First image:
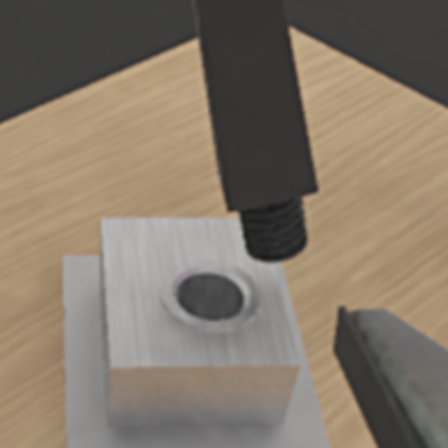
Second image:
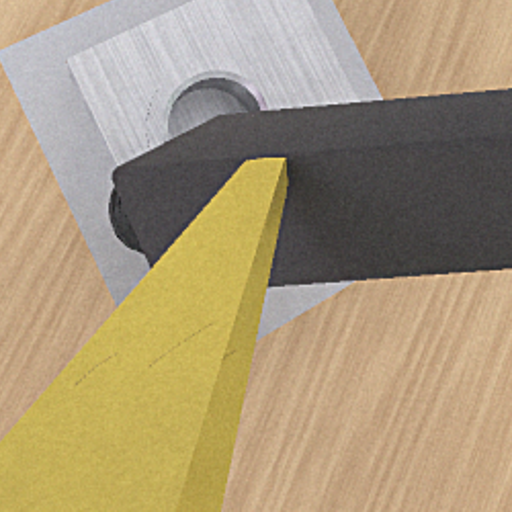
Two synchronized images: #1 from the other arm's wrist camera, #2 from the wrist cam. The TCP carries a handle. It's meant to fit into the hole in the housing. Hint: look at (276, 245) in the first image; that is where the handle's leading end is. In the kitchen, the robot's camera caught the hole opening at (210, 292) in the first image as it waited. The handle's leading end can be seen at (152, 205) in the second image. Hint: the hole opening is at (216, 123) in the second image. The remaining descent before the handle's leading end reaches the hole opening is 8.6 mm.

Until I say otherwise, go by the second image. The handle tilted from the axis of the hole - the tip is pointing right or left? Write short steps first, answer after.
Tip at (152, 205)
50 mm back along its center line: (286, 194)
If it were straight, that would be at (170, 196)
The difference has a component of 118.1 px right
At about 7.66 px/mm, that's 118.1 / 7.66 = 15.4 mm
Its tail end leans asin(15.4 / 50) = 18° that way, so its tip points left
Answer: Left

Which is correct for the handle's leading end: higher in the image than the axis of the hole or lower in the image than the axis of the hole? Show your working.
Tip at (152, 205), hole at (216, 123)
Gap along the axis ≈ 8.6 mm
Pushed straight in, it lands at (150, 206)
Its miss has a component of 83.9 px down in the image
Scale that way ≈ 5.72 px/mm
Offset = 83.9 / 5.72 = 14.7 mm
Answer: Lower
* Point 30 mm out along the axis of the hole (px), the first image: (226, 196)
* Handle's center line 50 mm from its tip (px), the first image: (245, 55)
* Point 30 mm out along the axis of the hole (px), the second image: (234, 107)
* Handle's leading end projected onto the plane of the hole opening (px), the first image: (270, 271)

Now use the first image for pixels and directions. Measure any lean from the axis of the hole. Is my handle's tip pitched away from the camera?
No.
